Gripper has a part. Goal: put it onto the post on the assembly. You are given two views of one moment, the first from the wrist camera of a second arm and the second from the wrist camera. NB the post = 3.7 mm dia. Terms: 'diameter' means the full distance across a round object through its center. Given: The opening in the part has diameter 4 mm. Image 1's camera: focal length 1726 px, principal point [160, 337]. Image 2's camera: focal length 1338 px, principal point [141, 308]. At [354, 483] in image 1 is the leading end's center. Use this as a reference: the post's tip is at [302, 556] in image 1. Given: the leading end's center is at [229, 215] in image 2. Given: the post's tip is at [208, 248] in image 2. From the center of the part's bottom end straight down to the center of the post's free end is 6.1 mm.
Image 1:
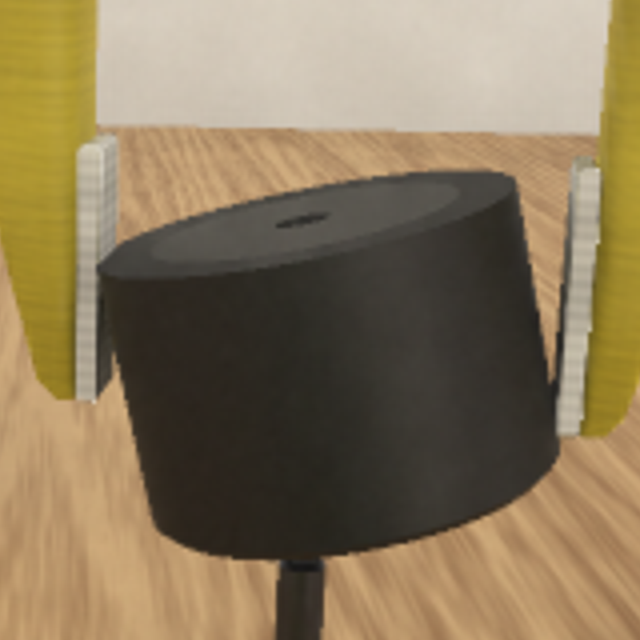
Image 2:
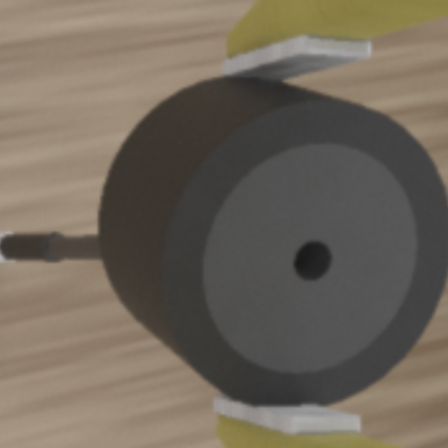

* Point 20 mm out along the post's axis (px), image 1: [315, 301]
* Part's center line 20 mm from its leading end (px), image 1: [304, 226]
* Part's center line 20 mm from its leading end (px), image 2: [310, 259]
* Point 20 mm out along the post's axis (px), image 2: [285, 248]
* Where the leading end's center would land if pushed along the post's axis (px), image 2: [208, 216]
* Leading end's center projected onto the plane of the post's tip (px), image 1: [350, 560]
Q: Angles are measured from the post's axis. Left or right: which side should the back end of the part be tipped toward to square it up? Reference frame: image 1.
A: Right
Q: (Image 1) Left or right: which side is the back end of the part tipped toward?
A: Left
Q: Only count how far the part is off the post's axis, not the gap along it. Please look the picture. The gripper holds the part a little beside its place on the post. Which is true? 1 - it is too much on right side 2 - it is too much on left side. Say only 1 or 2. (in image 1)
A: 1
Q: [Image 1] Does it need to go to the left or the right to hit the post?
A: left
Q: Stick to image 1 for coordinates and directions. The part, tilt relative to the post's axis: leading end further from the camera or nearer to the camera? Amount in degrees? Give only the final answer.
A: 0°
